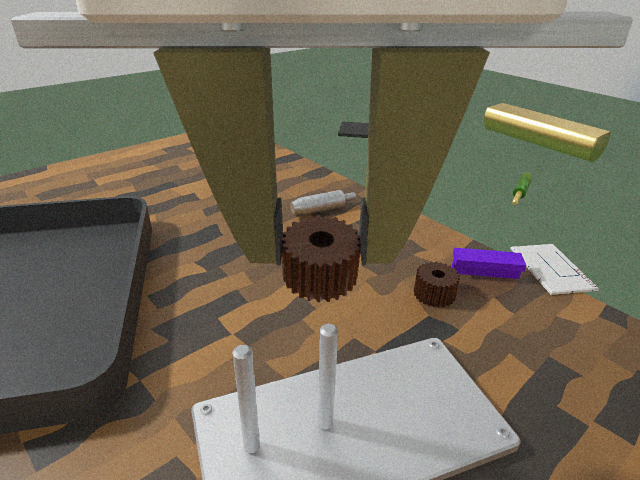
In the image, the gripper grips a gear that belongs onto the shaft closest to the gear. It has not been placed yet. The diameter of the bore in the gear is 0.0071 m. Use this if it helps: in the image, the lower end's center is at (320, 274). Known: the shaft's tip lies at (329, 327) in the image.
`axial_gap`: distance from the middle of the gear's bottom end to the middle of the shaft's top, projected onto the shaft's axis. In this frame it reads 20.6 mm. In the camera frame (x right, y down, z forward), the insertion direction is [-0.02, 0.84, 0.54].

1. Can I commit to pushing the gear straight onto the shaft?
No. Tilt the gear's top 7° further from the camera, pivoting on its lower end. Shift the gear 0.33 cm to the right and 0.08 cm nearer to the camera. Then guide it straight on.
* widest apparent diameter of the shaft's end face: 12 px
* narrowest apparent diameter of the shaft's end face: 8 px
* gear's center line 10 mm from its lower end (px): (321, 249)
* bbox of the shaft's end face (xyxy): [323, 323, 335, 332]
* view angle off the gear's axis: 46°
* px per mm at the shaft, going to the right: 3.1
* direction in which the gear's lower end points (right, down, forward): [-0.03, 0.77, 0.64]
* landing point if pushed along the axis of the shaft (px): (318, 325)
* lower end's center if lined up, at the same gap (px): (331, 276)
